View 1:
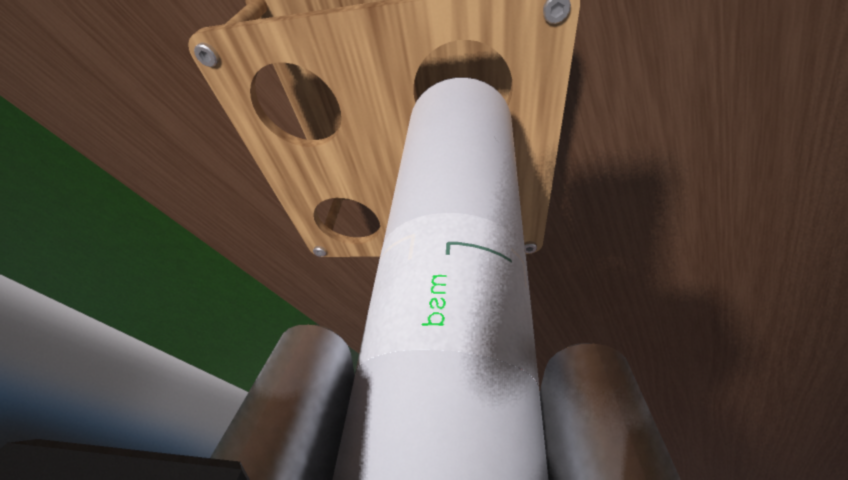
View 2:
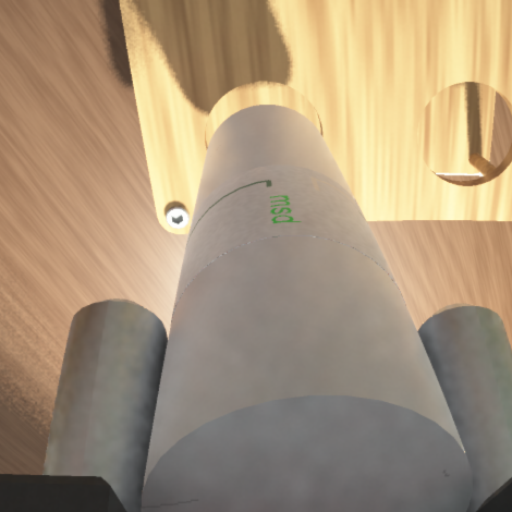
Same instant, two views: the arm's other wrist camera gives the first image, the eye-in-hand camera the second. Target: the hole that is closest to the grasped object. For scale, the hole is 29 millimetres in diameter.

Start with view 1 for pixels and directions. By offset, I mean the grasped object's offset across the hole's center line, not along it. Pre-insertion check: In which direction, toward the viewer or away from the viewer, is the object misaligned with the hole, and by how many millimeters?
Toward the viewer, 0.7 mm

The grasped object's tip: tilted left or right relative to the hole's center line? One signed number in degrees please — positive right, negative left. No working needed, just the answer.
0
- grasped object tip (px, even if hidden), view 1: [460, 125]
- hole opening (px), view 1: [462, 92]
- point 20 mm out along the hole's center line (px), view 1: [459, 131]
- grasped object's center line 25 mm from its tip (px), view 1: [456, 189]
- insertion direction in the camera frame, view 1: [0.10, -0.77, 0.63]
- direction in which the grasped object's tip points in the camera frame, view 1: [0.10, -0.77, 0.63]
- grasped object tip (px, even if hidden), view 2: [267, 161]
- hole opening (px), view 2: [264, 137]
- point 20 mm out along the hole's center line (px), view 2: [267, 159]
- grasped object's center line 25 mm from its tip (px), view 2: [272, 201]
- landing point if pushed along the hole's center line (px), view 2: [264, 140]
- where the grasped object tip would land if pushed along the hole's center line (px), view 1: [462, 90]
